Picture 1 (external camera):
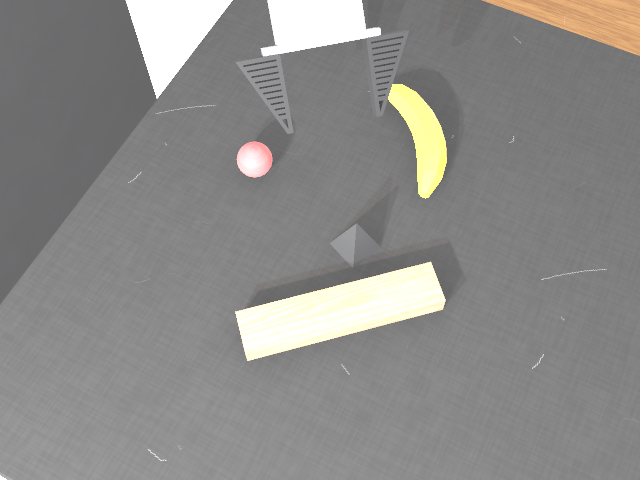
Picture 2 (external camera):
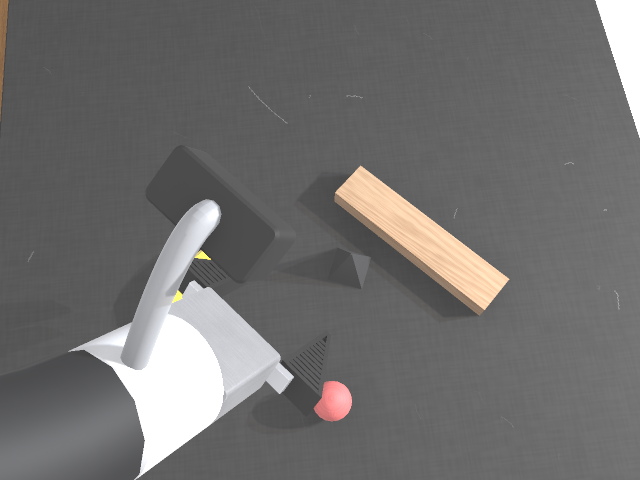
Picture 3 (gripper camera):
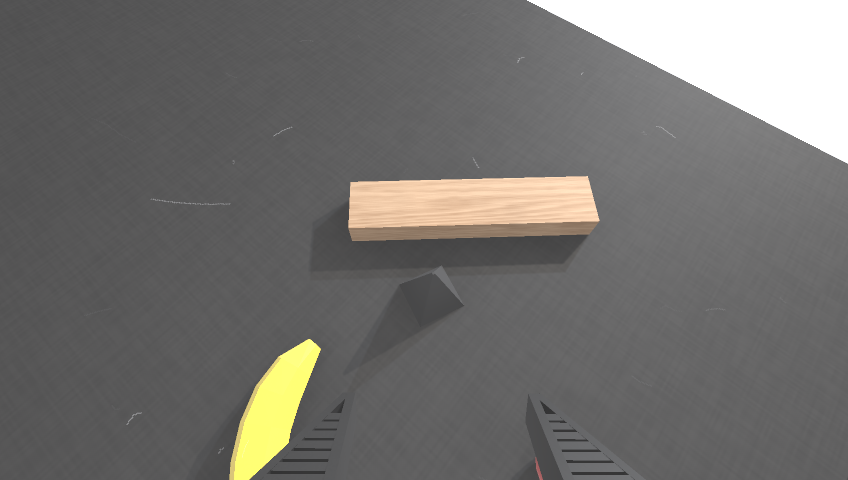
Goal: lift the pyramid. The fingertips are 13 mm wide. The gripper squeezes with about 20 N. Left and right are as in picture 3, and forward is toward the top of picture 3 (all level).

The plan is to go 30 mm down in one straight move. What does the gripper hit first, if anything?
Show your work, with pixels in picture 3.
Path of the gripper's tip: (441, 407) to (438, 413)
Height above the table: 74 mm to 44 mm
Nothing is in the way.
Answer: Nothing
